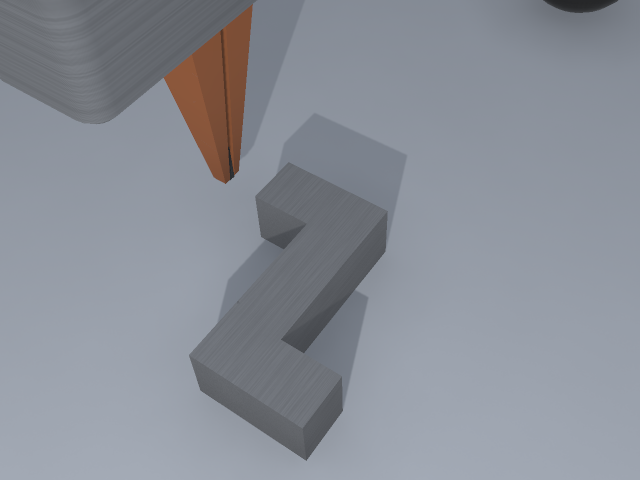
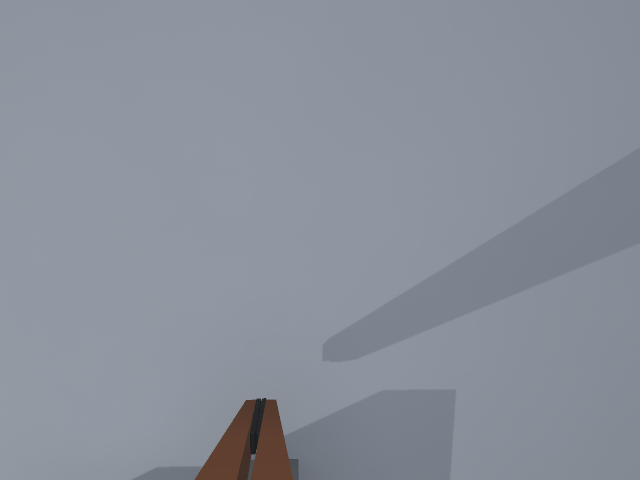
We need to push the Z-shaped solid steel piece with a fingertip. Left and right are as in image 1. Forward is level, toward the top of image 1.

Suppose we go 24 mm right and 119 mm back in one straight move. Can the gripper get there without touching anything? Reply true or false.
false
